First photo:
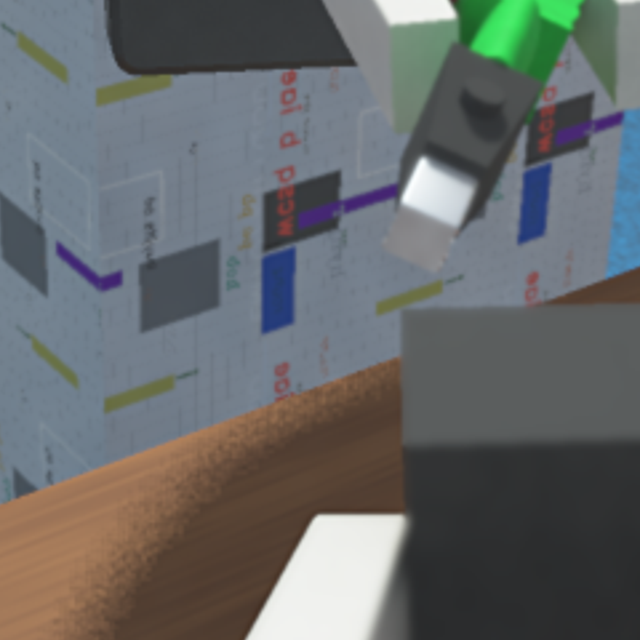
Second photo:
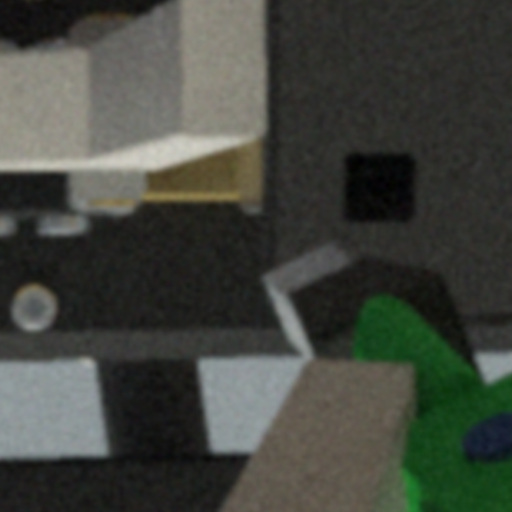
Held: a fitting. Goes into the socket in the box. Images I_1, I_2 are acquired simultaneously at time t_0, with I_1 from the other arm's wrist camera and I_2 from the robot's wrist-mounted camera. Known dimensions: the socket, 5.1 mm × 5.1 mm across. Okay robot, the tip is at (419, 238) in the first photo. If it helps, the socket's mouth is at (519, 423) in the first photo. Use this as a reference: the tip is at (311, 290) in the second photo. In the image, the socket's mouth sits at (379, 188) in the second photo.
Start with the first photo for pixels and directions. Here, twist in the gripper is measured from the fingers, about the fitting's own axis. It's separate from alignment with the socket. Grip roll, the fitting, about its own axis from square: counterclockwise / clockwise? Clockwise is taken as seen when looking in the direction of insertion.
Counterclockwise

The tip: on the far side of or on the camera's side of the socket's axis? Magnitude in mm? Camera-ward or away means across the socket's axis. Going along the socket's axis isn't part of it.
Far side, 1.3 mm

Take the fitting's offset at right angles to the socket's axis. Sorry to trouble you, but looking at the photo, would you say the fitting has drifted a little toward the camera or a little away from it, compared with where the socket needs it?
away

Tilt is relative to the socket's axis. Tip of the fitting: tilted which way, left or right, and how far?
14° to the left

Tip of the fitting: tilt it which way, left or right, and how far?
14° to the right

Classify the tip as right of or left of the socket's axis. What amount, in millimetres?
Left, 6.4 mm

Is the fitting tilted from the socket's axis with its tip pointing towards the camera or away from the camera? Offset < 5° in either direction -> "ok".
ok

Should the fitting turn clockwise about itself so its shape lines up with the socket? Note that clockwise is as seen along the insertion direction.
Yes

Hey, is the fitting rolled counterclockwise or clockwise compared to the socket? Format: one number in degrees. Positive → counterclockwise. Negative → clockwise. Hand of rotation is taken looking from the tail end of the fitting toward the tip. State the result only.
22

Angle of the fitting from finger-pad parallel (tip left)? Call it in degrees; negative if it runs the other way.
25

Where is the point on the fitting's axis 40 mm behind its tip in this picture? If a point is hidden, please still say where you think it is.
(516, 18)

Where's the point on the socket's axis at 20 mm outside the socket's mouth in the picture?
(506, 272)

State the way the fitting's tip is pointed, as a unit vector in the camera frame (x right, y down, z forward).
[-0.14, 0.55, -0.82]

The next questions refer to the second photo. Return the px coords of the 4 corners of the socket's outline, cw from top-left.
(344, 153), (416, 153), (414, 222), (343, 222)

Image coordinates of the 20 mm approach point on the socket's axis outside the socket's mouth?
(403, 273)

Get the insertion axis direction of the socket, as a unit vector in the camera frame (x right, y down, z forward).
[-0.16, -0.27, 0.95]

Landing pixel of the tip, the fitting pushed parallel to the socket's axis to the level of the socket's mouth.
(289, 168)

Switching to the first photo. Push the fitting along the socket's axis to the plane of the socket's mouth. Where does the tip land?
(425, 444)

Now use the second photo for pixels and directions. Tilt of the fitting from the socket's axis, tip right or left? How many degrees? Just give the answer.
Left, 13°

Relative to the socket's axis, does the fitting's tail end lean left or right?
Right
